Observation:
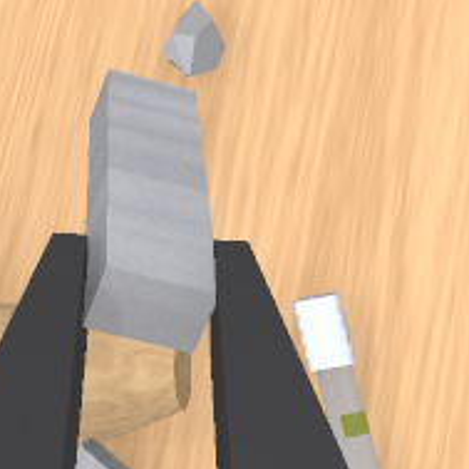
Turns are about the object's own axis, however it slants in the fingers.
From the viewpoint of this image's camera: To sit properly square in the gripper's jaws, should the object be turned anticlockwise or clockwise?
Anticlockwise

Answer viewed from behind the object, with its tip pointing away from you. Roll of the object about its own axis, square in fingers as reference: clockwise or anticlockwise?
Clockwise

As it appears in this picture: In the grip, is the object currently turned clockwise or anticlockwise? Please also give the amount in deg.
17° clockwise

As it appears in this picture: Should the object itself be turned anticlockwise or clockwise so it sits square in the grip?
Anticlockwise
